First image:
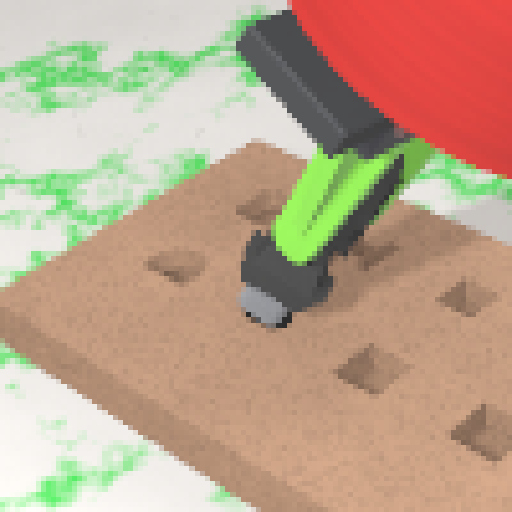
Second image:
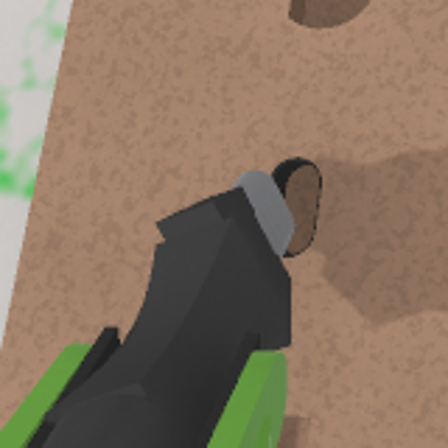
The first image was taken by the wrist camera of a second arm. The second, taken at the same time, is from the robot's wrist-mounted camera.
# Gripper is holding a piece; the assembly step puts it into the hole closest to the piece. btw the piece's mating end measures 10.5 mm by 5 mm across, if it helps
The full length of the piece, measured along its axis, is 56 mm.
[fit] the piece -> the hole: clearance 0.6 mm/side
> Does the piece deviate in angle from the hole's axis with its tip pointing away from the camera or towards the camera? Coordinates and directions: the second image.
away
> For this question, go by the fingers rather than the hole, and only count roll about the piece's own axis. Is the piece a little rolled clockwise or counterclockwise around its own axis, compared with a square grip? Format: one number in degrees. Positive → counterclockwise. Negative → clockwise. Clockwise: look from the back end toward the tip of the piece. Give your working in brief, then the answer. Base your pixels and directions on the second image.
Across its tip, its midline runs from (248, 171) to (283, 236)
Square in the fingers, that would run from (265, 169) to (267, 239)
So it's rolled about 24° counterclockwise
=> 24
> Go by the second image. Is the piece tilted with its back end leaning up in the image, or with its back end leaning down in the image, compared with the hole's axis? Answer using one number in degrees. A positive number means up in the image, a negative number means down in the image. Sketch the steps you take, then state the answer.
Tip at (266, 204)
30 mm back along its center line: (185, 357)
If it were straight, that would be at (161, 183)
The difference has a component of 169.6 px down in the image
At about 10.55 px/mm, that's 169.6 / 10.55 = 16.1 mm
Its back end leans asin(16.1 / 30) = 32° that way, so its tip points up in the image
=> -32
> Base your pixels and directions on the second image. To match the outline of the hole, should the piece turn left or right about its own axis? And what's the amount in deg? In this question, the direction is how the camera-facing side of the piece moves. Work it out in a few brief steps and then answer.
Across its tip, its midline runs from (248, 171) to (283, 236)
Matched to the hole, that would run from (265, 169) to (267, 239)
So it's rolled about 24° left
=> right, 24 deg
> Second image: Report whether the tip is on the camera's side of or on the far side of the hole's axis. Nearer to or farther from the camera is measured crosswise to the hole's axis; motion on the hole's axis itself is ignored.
far side
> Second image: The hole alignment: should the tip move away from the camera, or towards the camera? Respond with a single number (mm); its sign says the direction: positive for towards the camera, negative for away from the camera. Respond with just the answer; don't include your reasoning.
2.3
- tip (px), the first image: (259, 309)
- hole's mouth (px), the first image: (267, 314)
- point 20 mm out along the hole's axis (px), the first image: (257, 237)
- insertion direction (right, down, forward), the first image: [0.10, 0.78, 0.62]
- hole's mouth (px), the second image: (291, 206)
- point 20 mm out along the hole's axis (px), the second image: (232, 194)
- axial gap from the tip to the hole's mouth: 2.9 mm
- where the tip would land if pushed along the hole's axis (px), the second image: (274, 206)
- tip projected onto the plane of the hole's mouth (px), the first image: (260, 320)
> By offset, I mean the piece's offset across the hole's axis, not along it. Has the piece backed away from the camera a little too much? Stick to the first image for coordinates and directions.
No
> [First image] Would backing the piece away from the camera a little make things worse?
No
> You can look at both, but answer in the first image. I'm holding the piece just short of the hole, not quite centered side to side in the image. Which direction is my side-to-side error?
Leftward.
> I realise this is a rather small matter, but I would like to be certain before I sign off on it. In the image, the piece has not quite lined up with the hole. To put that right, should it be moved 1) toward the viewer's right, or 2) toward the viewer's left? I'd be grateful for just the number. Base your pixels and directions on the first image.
1
